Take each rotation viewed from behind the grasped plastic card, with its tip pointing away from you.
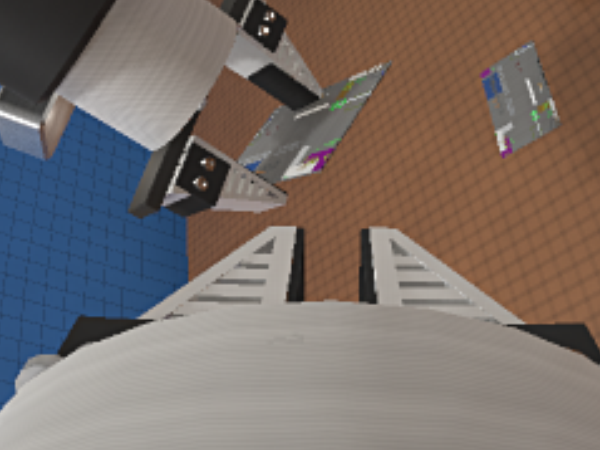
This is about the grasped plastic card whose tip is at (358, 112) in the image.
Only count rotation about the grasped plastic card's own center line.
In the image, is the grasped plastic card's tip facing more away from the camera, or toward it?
Toward
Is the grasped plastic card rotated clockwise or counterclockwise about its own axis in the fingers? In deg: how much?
Counterclockwise, 12°
